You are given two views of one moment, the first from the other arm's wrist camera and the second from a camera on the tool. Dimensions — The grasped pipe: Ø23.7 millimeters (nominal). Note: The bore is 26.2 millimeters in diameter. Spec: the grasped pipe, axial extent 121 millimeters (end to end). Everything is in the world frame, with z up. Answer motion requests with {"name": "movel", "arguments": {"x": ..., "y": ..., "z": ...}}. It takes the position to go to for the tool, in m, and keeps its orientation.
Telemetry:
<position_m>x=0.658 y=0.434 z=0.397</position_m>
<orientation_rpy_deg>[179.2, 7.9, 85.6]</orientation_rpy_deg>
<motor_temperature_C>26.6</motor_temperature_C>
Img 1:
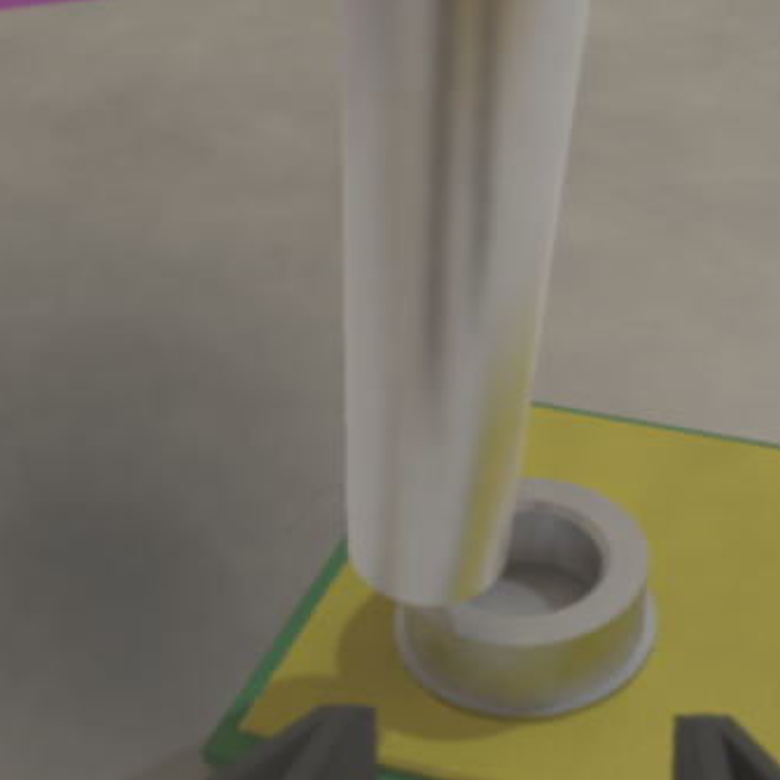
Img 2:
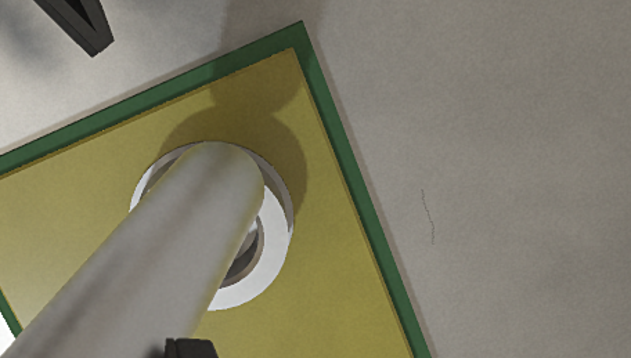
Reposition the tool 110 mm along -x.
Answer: {"name": "movel", "arguments": {"x": 0.548, "y": 0.434, "z": 0.397}}
